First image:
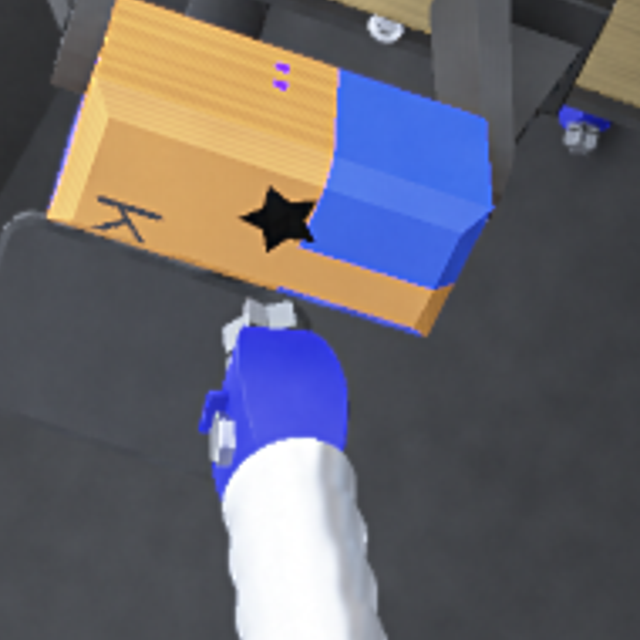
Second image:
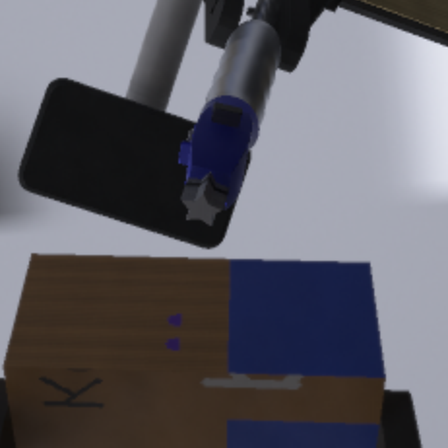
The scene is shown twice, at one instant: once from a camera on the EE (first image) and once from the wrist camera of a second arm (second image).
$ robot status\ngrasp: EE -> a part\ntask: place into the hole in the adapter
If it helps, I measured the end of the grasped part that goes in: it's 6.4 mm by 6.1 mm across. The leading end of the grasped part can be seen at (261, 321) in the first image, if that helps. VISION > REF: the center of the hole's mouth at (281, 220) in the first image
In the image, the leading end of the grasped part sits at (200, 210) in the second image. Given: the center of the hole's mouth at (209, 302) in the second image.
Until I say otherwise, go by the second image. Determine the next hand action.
Tilt the part's tail end 11° left, pivoting on its tip. Roll it 7° clockwise, as seen from its tail end. Move the part 1.8 mm right and 4.0 mm towards the camera. Then slide it straight in.
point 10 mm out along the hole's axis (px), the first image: (275, 281)
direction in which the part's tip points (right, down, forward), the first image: [-0.14, -0.62, 0.77]
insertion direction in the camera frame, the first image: [0.02, -0.56, 0.83]
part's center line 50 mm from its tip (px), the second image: (261, 28)
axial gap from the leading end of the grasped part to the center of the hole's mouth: 21.6 mm
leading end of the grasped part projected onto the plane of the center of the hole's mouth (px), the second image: (193, 323)
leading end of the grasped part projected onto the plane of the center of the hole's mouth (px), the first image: (276, 182)
